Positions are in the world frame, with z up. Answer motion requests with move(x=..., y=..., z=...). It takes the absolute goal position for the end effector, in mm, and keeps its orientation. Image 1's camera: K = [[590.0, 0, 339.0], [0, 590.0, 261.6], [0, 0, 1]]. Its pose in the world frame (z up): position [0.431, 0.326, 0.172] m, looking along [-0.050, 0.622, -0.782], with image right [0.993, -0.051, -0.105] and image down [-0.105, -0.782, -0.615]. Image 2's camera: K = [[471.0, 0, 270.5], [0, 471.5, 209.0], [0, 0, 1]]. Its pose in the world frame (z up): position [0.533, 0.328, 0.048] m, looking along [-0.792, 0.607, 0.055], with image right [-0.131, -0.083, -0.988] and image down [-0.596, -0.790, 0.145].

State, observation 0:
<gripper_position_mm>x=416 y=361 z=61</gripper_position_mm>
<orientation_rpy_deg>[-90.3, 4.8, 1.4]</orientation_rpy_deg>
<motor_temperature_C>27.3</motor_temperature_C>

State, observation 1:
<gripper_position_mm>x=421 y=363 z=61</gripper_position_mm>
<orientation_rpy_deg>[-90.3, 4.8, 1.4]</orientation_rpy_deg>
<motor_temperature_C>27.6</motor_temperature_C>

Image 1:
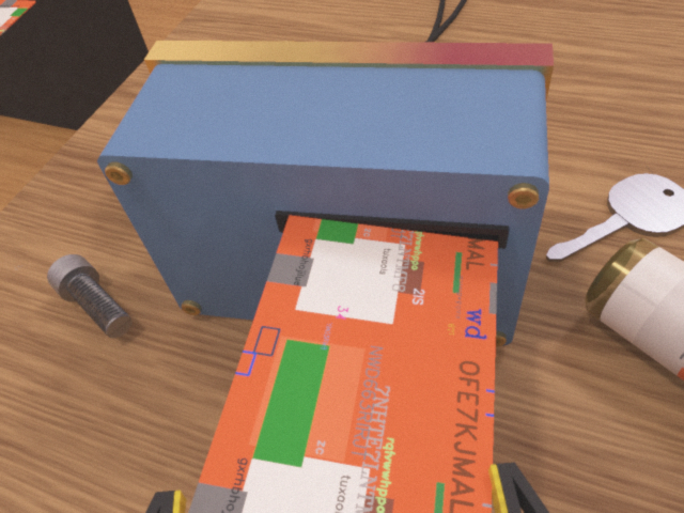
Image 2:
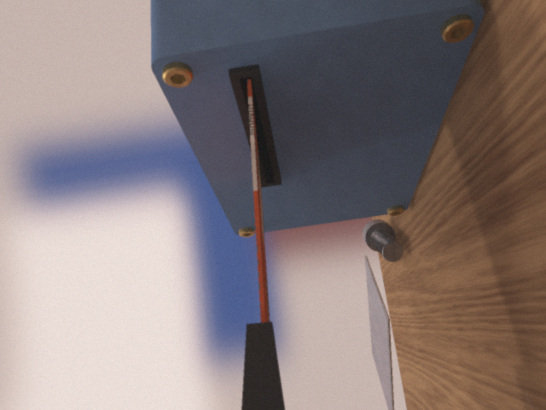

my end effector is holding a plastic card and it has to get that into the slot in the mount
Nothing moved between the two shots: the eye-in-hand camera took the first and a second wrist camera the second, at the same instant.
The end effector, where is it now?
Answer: x=421 y=363 z=61
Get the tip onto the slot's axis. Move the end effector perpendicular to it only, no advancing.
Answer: move(x=420, y=363, z=60)
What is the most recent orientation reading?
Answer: [-90.3, 4.8, 1.4]
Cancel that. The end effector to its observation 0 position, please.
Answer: move(x=416, y=361, z=61)
